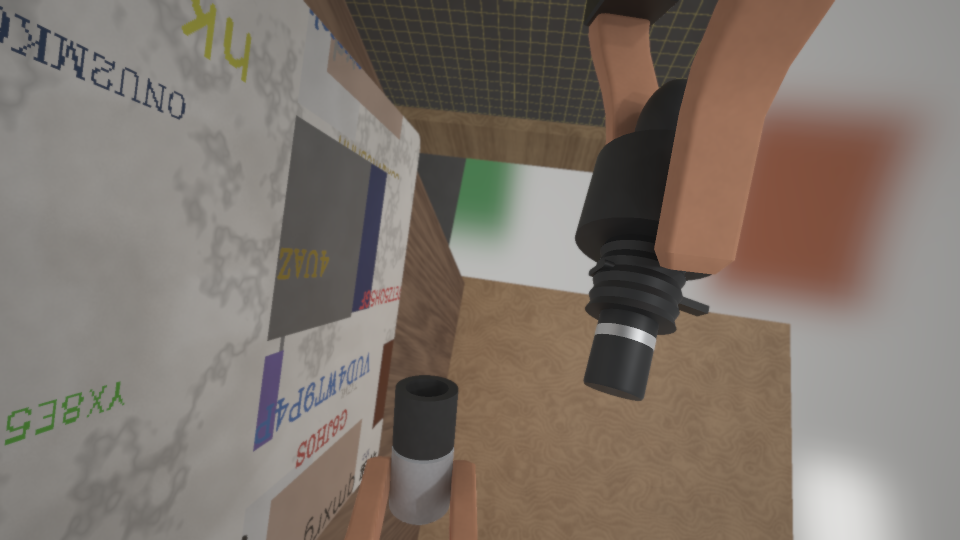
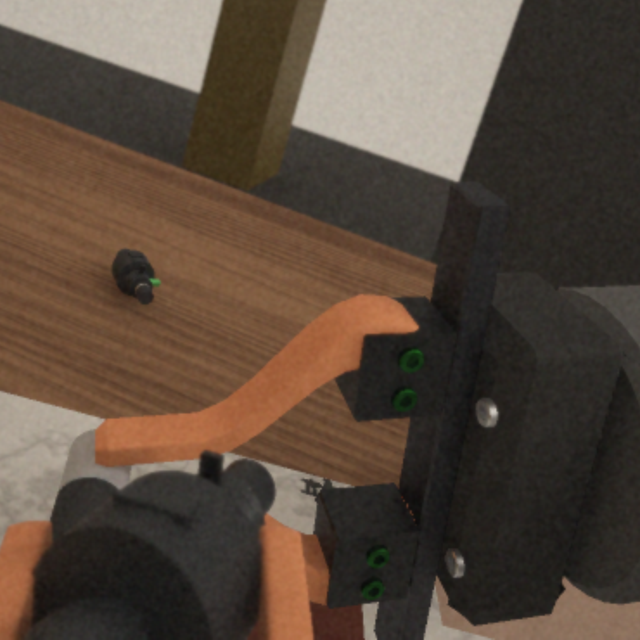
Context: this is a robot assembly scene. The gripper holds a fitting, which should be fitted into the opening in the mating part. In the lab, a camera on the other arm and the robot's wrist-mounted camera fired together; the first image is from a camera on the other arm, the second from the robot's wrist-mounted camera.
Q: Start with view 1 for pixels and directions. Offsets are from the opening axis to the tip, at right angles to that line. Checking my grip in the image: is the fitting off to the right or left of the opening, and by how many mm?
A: Right, 27.9 mm

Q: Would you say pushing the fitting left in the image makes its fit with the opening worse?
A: No

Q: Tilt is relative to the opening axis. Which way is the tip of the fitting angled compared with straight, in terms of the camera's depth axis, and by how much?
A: Toward the camera, 27°

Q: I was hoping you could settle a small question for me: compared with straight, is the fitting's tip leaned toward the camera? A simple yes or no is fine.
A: Yes

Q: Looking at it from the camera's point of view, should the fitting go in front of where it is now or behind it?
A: behind

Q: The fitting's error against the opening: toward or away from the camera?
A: Toward

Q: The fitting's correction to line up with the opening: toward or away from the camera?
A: Away

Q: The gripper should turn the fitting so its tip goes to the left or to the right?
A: So the tip goes to the right.
